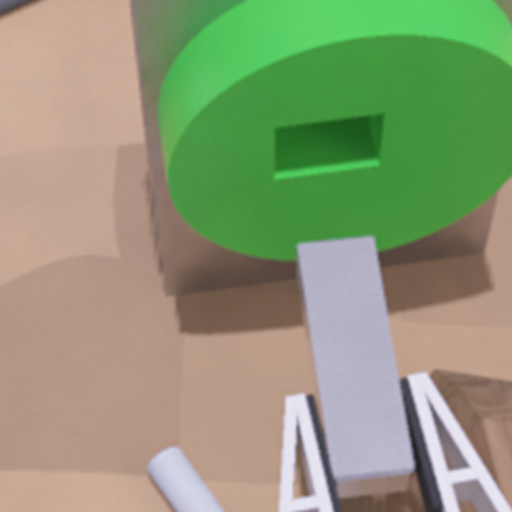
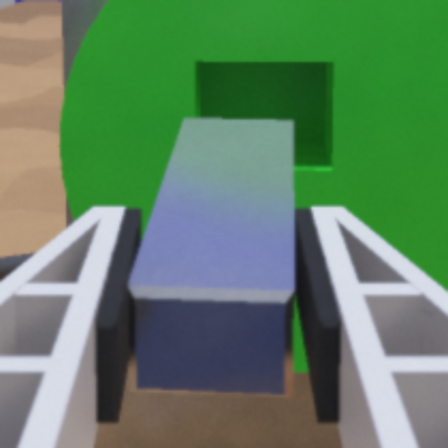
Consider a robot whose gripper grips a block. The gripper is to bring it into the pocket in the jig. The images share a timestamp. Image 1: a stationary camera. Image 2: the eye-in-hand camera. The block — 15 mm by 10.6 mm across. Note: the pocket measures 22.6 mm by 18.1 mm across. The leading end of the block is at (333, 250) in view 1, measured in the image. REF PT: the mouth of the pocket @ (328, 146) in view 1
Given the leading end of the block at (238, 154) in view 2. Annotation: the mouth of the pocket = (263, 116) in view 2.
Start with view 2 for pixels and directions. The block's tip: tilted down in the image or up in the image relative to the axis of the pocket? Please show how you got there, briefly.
Tip at (238, 154)
30 mm back along its center line: (224, 249)
If it were straight, that would be at (234, 233)
The difference has a component of 15.4 px down in the image
At about 8.77 px/mm, that's 15.4 / 8.77 = 1.8 mm
Its tail end leans asin(1.8 / 30) = 3° that way, so its tip points up in the image
So: up
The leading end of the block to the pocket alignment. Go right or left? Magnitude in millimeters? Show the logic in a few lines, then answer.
Tip at (238, 154), pocket at (263, 116)
Gap along the axis ≈ 25.9 mm
Pushed straight in, it lands at (241, 108)
Its miss has a component of 22.5 px left
Scale that way ≈ 6.1 px/mm
Offset = 22.5 / 6.1 = 3.7 mm
So: 3.7 mm right
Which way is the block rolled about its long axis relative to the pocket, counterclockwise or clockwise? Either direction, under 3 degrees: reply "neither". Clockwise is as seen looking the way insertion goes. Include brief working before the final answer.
Across its tip, its midline runs from (190, 152) to (287, 155)
Matched to the pocket, that would run from (190, 152) to (287, 155)
So it's rolled about 0°
So: neither
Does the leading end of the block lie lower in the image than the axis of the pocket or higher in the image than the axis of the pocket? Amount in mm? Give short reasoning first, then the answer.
Tip at (238, 154), pocket at (263, 116)
Gap along the axis ≈ 25.9 mm
Pushed straight in, it lands at (241, 108)
Its miss has a component of 7.8 px up in the image
Scale that way ≈ 5.94 px/mm
Offset = 7.8 / 5.94 = 1.3 mm
So: 1.3 mm higher
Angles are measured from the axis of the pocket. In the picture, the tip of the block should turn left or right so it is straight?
left
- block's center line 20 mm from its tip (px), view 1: (348, 340)
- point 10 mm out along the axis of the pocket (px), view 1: (337, 186)
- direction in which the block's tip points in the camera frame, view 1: [-0.11, -0.89, 0.43]
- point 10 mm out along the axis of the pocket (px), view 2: (264, 132)
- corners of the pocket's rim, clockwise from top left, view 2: (194, 61), (333, 62), (331, 170), (195, 168)
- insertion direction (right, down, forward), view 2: [0.04, -0.14, 0.99]
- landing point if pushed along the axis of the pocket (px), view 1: (311, 145)
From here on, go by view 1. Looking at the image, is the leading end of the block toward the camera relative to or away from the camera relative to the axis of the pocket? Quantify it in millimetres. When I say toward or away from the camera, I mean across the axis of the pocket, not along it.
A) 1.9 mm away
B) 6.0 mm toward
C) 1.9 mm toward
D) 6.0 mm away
C
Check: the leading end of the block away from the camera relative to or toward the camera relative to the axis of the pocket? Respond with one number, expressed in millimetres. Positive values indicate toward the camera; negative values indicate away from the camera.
1.9
